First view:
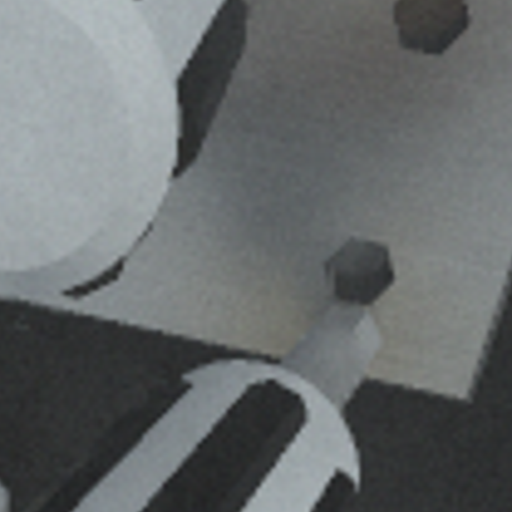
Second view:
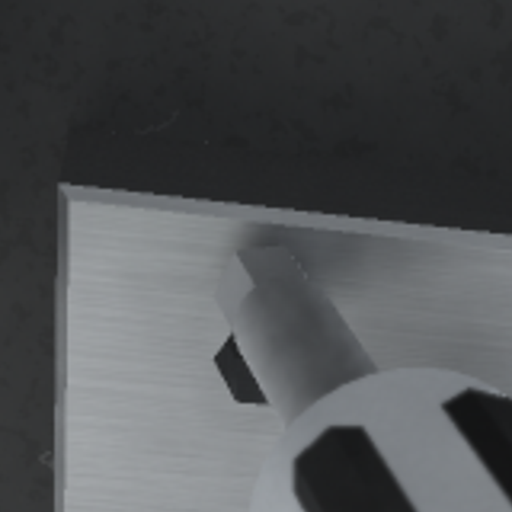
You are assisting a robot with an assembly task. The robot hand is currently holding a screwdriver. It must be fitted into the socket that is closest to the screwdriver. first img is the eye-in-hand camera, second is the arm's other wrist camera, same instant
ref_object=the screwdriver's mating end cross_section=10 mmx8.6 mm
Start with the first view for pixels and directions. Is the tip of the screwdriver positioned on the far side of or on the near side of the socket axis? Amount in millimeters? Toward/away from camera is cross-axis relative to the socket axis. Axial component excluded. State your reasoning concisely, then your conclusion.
The first view: leading end at (348, 336), socket at (359, 271)
The second view: leading end at (261, 288), socket at (263, 363)
Let g be the gap along the axis, d the offset away from the first view's camera, and s the offset to the right in the first view
s ≈ -1.1 mm
In the first view it looks 8.9 mm out along the axis: 0.3 g + 0.95 d + 0.01 s = 8.9
In the second view it looks -7.3 mm out along the axis: 0.37 g - 0.92 d + 0.1 s = -7.3
Solving: g = 2.2 mm, d = 8.7 mm
=> Far side, 8.7 mm
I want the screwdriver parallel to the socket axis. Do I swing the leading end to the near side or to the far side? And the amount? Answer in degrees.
Near side, 2 deg
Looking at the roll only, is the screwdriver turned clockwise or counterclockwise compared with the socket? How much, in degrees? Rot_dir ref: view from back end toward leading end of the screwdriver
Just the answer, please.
Counterclockwise, 9 deg
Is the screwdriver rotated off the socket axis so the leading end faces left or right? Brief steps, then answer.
Leading end at (348, 336)
50 mm back along its center line: (249, 466)
If it were straight, that would be at (339, 489)
The difference has a component of 91.4 px left
At about 8.9 px/mm, that's 91.4 / 8.9 = 10.3 mm
Its back end leans asin(10.3 / 50) = 12° that way, so its leading end points right
=> Right
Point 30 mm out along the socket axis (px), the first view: (356, 347)
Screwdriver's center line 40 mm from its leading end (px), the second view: (368, 459)
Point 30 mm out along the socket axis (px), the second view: (269, 491)
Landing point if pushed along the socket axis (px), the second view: (261, 281)
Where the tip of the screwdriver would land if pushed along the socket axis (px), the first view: (348, 331)
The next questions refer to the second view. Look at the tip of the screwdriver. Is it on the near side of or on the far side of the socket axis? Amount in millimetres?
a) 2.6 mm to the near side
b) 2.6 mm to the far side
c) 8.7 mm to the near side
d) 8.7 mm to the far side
c
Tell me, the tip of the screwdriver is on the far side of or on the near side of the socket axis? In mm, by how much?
Near side, 8.7 mm
